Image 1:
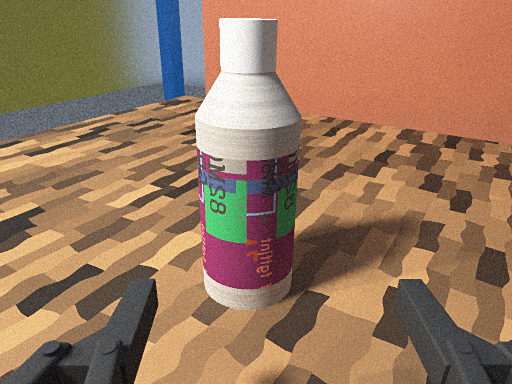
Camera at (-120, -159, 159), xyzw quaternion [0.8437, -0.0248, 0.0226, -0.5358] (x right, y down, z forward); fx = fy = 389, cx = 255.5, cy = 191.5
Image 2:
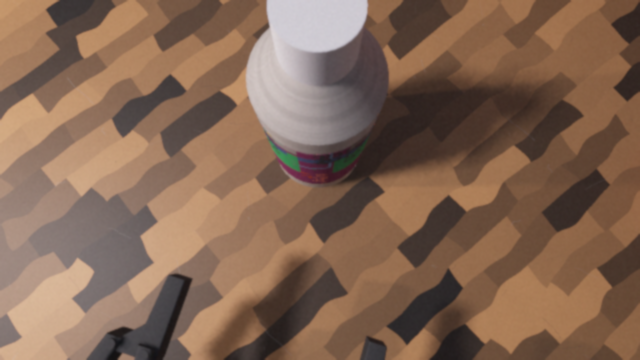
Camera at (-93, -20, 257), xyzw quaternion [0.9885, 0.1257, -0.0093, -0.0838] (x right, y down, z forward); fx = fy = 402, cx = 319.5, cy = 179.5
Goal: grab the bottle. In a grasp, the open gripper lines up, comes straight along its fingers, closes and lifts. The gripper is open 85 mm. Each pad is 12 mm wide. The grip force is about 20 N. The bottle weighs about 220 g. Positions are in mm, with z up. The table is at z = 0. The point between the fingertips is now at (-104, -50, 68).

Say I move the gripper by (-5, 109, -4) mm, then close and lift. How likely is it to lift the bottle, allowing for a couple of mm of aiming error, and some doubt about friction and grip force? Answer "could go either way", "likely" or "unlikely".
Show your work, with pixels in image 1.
Open fingertips: (179, 179) and (318, 180)
Their height above the table: 64 mm
Way in: clear.
The fingers overlap it by 42 mm from their tips.
Width at the pads: 55 mm
Once gripped, the pads press on it head-on.
Weight: about 220 g
Center of mass: (248, 189)
The pads can hold that.
Answer: likely

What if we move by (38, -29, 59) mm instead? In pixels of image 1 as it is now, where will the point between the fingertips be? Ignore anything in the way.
(464, 166)
